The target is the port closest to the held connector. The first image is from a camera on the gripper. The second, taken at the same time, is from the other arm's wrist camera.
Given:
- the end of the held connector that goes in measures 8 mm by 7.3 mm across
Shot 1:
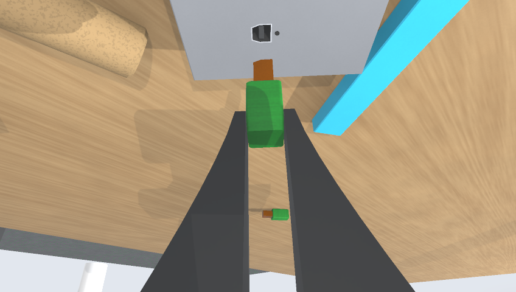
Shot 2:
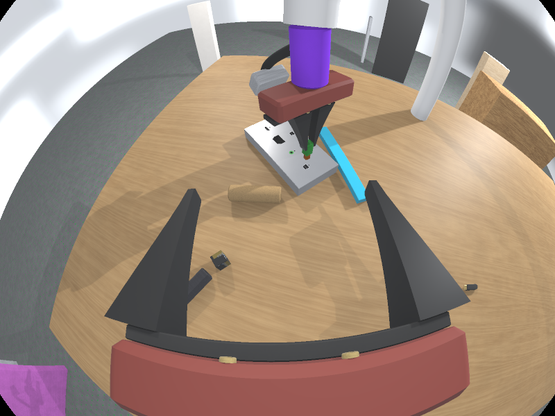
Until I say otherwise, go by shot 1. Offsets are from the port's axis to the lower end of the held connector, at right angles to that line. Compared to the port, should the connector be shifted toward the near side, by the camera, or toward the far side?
Toward the far side, 1 mm.
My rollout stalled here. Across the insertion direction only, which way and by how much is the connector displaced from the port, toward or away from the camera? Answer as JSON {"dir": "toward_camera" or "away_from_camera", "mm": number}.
{"dir": "toward_camera", "mm": 1}
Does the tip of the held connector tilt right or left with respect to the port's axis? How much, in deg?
0°
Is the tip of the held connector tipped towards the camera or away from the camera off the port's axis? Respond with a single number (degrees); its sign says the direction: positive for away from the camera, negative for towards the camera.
0
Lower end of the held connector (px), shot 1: [263, 66]
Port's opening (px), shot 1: [261, 33]
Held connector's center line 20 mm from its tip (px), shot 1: [264, 107]
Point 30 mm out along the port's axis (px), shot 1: [263, 86]
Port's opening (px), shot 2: [305, 166]
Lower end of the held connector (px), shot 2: [306, 158]
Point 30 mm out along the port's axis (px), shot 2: [307, 154]
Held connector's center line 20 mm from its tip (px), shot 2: [307, 149]
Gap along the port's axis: 21 mm
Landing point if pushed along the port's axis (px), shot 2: [305, 166]
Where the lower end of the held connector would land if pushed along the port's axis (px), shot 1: [261, 31]
